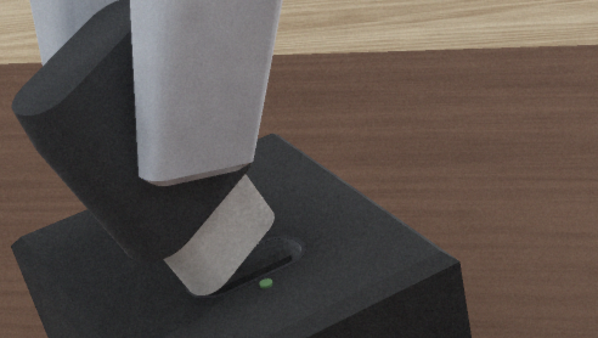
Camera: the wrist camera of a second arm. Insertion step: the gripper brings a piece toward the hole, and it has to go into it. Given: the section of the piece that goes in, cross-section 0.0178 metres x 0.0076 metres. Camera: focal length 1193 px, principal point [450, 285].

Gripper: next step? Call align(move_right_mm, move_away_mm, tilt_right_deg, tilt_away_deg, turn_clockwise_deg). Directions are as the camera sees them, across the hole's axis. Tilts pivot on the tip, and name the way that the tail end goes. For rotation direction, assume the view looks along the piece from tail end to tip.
align(1.4, 2.2, 18, 6, 18)
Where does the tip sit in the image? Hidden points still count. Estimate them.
[232, 251]
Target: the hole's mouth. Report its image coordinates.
[246, 266]
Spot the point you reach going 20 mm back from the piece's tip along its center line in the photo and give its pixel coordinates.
[159, 158]
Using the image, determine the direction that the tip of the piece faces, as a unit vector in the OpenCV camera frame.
[0.38, 0.63, 0.67]
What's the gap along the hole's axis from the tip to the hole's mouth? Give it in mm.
4.5 mm
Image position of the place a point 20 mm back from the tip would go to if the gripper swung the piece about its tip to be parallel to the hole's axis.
[199, 134]
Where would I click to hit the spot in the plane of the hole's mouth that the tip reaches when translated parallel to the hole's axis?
[239, 276]
